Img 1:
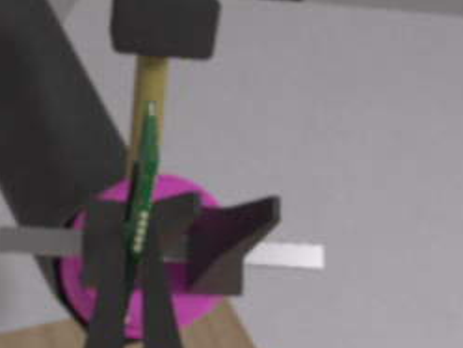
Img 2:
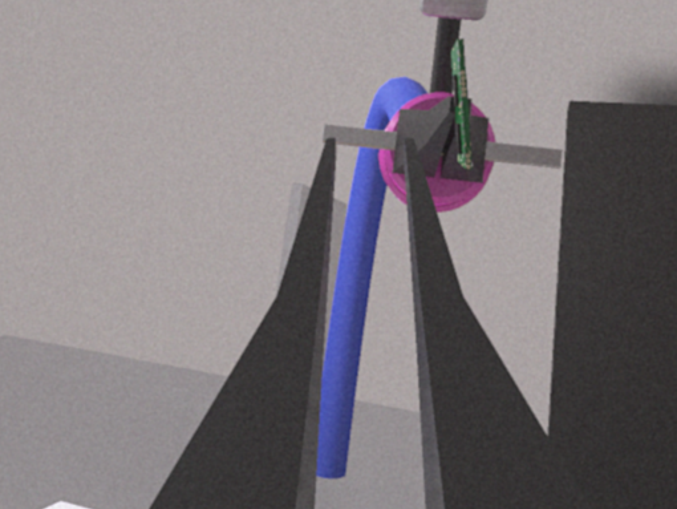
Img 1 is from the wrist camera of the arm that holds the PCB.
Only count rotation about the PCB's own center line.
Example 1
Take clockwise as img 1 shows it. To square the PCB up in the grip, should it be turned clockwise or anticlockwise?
Anticlockwise

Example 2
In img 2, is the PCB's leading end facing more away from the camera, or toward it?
Toward

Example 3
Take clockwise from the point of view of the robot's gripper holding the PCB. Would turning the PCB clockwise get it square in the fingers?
No

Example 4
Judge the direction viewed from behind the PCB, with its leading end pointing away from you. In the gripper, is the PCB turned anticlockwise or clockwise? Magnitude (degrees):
10 degrees clockwise

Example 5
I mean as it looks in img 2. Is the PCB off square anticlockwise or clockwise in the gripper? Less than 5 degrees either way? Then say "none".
Anticlockwise
